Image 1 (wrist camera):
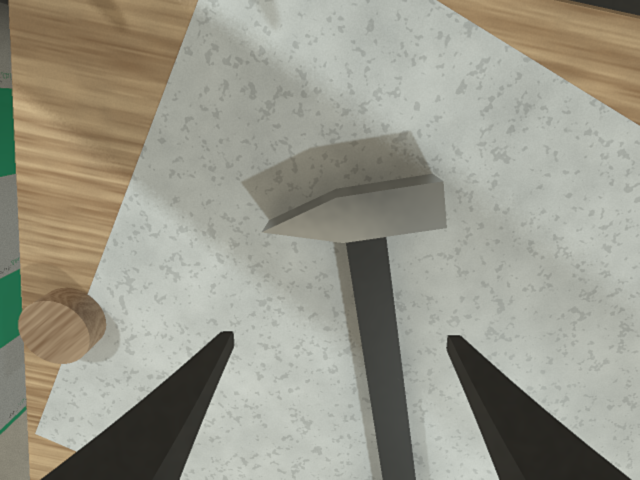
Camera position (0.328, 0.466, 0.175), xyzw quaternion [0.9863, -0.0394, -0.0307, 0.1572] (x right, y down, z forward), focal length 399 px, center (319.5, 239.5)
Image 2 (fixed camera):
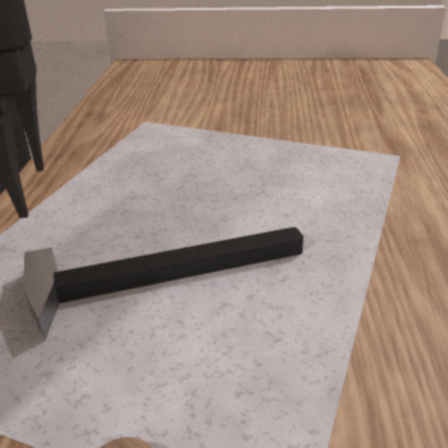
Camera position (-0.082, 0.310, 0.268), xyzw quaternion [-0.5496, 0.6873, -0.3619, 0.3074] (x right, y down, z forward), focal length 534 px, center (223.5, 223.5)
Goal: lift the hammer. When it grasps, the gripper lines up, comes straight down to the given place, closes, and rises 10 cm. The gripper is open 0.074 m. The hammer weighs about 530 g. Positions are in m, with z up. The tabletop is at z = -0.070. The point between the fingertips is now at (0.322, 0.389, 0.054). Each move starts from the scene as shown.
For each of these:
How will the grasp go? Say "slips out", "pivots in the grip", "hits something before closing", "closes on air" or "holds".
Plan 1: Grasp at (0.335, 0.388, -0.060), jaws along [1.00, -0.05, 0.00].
holds
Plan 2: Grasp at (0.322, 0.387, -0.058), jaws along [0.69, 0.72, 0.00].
hits something before closing
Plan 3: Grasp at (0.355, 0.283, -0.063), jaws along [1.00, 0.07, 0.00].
pivots in the grip
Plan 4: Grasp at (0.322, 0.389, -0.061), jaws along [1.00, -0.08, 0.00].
holds
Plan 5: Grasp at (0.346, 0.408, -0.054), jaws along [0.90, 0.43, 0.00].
hits something before closing
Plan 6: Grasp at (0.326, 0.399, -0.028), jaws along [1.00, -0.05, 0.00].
closes on air
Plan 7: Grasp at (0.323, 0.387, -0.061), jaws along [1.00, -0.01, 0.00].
holds
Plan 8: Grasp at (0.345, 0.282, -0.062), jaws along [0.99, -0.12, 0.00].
pivots in the grip
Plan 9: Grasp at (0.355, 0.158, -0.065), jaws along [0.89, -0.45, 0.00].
pivots in the grip
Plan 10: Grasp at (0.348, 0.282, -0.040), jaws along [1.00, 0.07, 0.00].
closes on air
